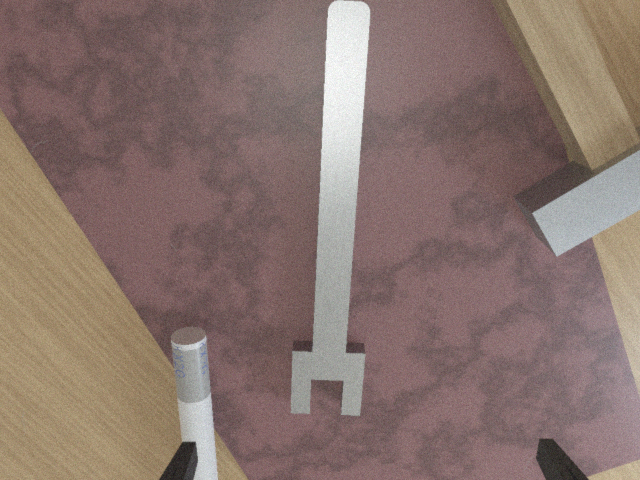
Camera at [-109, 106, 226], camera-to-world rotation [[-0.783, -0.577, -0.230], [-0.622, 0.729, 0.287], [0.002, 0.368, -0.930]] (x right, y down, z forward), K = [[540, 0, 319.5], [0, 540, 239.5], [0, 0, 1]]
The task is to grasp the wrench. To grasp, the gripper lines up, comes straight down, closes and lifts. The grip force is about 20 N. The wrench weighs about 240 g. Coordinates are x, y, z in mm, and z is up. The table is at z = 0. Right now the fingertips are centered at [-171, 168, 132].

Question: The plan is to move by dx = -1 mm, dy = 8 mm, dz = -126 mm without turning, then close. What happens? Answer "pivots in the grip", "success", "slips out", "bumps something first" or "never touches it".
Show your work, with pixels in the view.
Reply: Open fingertips: [247, 254] and [417, 253]
Their height above the table: 6 mm
Way in: clear.
The fingers overlap it by 3 mm from their tips.
Width at the pads: 15 mm
Once gripped, the pads press on it head-on.
Weight: about 240 g
Center of mass: [334, 252], 1 mm horizontally from the middle of where it's gripped
The pads can hold that.
Answer: success
